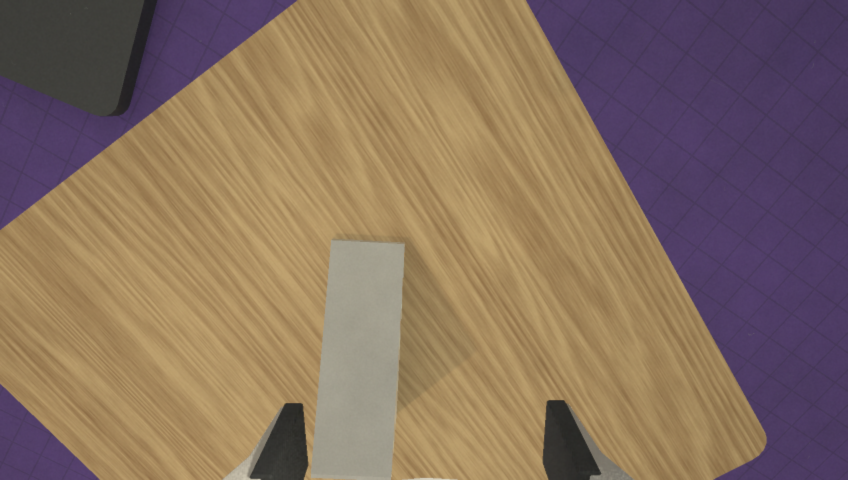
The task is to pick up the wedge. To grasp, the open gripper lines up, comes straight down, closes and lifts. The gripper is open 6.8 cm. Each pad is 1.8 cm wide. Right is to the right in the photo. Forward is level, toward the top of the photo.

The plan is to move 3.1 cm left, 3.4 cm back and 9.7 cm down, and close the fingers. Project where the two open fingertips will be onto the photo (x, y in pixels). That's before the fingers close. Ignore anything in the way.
[295, 364] and [429, 362]

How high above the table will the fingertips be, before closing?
0.8 cm

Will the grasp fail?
No
